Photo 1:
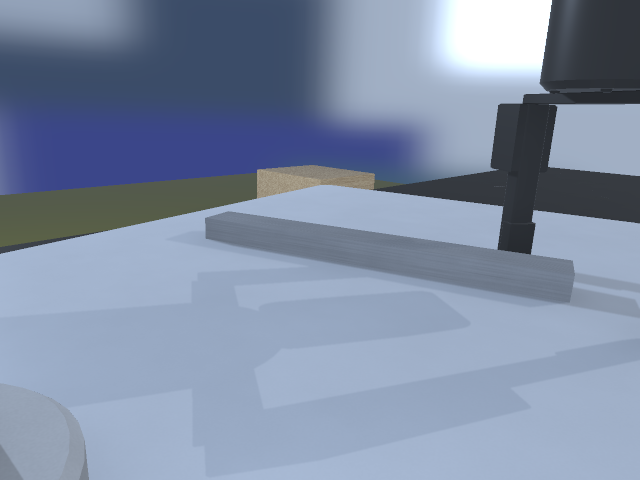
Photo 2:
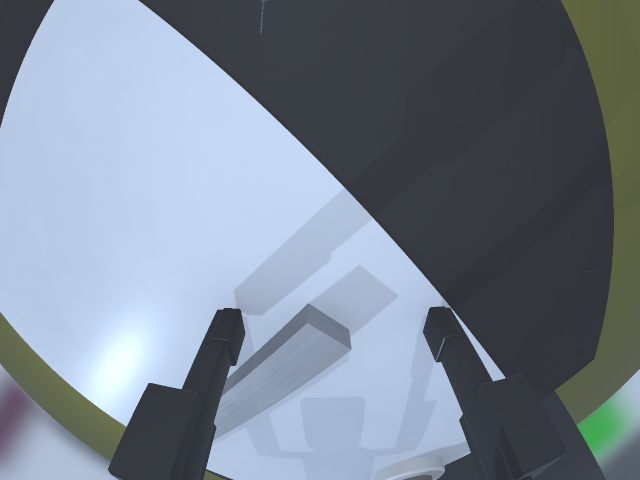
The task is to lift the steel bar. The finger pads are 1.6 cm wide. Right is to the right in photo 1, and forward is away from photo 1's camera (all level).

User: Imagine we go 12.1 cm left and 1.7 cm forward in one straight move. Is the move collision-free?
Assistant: No.
